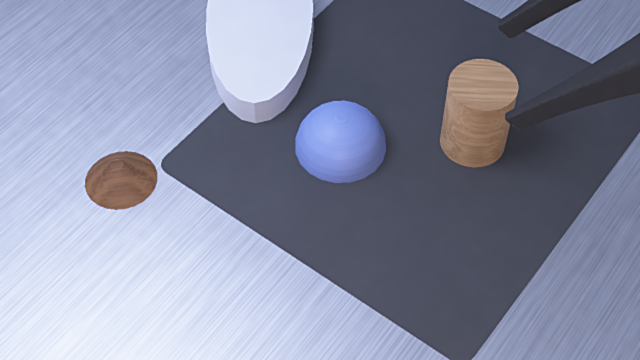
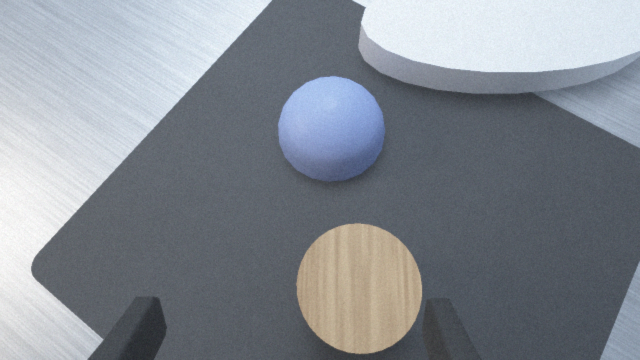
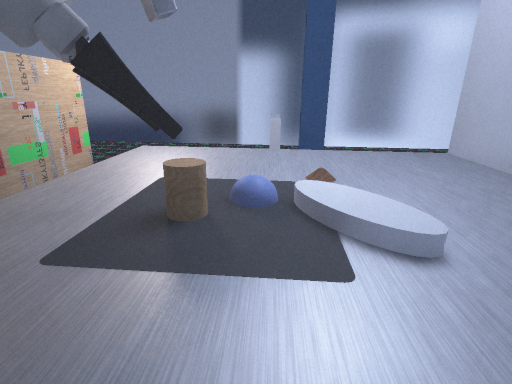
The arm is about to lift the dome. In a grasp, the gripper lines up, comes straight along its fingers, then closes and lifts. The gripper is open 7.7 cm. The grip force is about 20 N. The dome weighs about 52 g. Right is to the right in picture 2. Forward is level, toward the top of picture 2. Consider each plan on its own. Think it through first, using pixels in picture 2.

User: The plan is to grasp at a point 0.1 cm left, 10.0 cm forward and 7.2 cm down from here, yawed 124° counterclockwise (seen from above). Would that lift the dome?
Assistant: Open fingertips: [271, 79] and [345, 178]
Their height above the table: 2.8 cm
Way in: clear.
The fingers overlap it by 1.8 cm from their tips.
They meet a corner or a slope.
That's too steep for friction to hold.
Answer: No.

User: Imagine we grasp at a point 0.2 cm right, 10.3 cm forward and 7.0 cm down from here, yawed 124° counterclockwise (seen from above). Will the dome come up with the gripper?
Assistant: Open fingertips: [276, 72] and [351, 171]
Their height above the table: 3.0 cm
Way in: clear.
The fingers overlap it by 1.4 cm from their tips.
They meet a corner or a slope.
That's too steep for friction to hold.
Answer: No
